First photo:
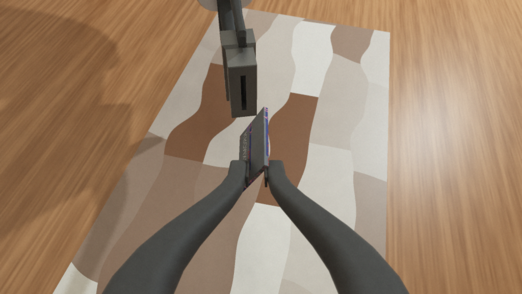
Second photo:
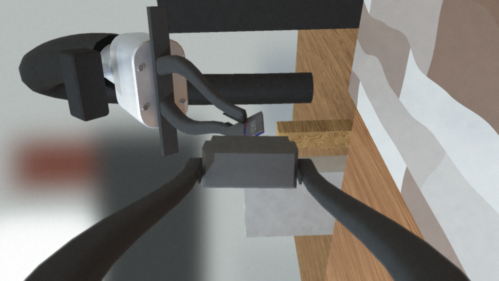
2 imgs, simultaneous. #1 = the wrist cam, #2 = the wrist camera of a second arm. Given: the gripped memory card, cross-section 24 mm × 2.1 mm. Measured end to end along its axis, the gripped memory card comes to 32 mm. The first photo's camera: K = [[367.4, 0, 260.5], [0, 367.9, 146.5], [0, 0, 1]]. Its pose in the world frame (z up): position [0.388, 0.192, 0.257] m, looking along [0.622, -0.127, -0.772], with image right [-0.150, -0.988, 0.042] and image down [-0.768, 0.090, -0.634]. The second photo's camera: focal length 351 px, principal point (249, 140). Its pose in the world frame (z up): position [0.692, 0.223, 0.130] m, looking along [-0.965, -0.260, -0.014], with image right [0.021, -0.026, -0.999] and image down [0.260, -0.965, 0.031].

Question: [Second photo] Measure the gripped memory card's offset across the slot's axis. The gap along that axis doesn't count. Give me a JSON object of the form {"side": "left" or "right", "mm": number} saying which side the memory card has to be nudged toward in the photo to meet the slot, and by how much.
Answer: {"side": "right", "mm": 3.2}
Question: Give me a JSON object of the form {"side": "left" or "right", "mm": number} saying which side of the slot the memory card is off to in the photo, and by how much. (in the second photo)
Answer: {"side": "left", "mm": 3.2}
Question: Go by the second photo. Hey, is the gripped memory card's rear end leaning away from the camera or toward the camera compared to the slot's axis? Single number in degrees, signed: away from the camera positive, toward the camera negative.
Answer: -8
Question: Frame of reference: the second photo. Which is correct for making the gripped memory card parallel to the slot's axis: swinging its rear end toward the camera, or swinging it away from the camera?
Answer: Away
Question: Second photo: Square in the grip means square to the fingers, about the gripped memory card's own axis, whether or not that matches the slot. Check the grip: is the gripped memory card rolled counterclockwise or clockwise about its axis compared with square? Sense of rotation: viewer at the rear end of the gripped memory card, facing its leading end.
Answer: Clockwise
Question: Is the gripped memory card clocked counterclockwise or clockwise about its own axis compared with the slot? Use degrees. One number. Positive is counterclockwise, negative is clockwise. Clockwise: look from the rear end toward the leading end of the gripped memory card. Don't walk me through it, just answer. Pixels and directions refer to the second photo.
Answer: -28
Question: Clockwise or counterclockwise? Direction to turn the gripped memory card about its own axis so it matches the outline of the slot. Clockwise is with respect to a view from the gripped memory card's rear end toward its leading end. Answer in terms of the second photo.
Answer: Counterclockwise
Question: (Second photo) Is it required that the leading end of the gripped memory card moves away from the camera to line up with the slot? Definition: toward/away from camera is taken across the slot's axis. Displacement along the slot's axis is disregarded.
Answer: No
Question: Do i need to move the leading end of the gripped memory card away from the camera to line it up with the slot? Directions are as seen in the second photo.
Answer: No
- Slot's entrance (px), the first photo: (243, 93)
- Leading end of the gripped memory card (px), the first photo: (253, 122)
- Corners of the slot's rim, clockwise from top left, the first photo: (240, 75), (245, 75), (246, 109), (241, 110)
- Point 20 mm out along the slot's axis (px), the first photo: (248, 122)
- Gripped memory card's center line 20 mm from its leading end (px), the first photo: (252, 156)
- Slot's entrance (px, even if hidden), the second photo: (250, 149)
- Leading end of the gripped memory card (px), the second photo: (244, 140)
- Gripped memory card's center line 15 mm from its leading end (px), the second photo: (244, 130)
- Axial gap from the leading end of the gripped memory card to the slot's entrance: 23.1 mm
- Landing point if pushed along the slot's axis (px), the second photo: (243, 153)
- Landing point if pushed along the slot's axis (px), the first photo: (247, 88)
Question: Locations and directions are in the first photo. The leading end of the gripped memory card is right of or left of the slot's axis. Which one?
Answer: Right
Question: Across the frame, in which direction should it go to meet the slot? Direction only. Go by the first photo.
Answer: left
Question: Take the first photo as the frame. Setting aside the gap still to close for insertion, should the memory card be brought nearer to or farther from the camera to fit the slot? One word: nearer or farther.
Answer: farther
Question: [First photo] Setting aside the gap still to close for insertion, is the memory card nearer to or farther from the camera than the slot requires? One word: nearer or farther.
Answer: nearer
